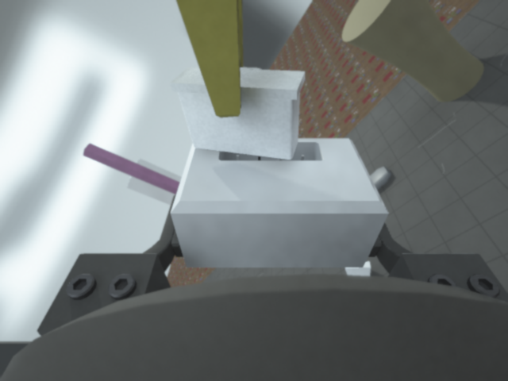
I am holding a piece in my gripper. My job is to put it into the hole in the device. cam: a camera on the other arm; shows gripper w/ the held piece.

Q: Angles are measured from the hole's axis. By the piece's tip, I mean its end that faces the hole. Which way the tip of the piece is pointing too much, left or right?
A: It points too much to the right.
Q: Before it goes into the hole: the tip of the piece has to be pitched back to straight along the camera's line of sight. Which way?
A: Toward the lens
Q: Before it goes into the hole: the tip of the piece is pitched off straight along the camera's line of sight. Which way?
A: Away from the lens
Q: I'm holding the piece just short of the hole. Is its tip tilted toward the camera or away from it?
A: Away from the camera.
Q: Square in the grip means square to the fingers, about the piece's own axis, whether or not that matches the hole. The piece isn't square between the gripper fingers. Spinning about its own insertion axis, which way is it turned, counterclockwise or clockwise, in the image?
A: clockwise
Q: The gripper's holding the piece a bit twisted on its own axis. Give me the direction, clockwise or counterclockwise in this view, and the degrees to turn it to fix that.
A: Counterclockwise, 17°
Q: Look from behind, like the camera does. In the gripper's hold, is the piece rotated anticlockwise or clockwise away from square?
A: It's rotated clockwise by 17 degrees.
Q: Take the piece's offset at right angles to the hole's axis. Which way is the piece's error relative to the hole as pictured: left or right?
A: Left
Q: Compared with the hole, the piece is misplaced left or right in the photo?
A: Left
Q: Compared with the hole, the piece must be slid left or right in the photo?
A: Right
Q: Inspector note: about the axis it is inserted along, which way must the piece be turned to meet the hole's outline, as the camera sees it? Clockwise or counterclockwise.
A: counterclockwise
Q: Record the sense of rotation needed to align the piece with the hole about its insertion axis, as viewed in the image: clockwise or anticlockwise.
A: anticlockwise
